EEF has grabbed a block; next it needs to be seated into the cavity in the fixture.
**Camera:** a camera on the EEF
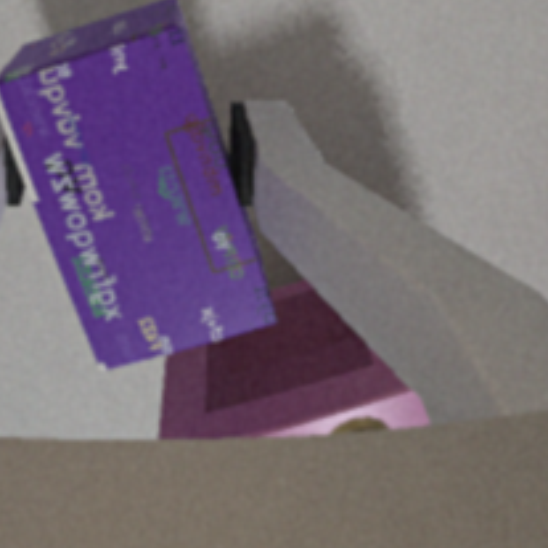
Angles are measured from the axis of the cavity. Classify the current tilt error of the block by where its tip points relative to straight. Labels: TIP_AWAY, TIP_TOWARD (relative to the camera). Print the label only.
TIP_TOWARD
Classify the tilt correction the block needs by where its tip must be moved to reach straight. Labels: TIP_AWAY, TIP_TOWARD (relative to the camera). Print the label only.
TIP_AWAY
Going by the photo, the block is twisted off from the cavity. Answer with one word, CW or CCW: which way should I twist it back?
CW
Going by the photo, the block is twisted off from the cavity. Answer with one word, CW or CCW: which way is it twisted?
CCW
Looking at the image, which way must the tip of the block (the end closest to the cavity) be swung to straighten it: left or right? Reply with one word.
right
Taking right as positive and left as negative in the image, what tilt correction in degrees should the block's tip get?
3°
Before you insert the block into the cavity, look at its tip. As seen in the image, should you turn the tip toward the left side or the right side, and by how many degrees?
The right side, 3 degrees
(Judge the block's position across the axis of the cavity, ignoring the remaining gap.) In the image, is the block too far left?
Yes
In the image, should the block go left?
No
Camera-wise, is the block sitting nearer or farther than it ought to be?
nearer
